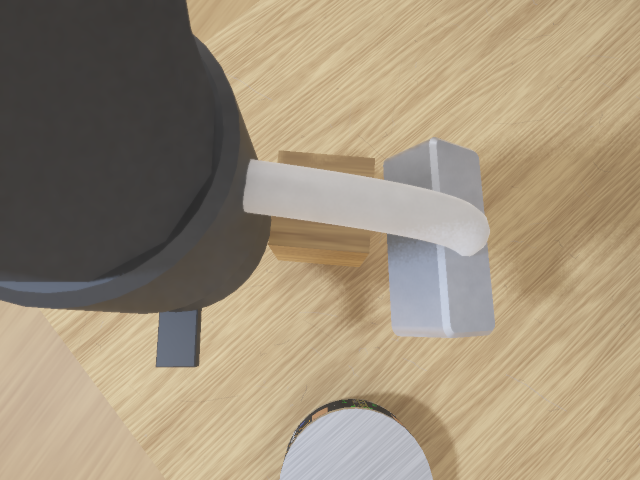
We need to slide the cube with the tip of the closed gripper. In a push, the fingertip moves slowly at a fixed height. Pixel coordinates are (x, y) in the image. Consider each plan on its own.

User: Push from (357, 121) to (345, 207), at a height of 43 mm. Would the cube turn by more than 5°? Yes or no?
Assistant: Yes

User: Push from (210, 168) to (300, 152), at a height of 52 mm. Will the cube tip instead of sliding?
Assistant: No.
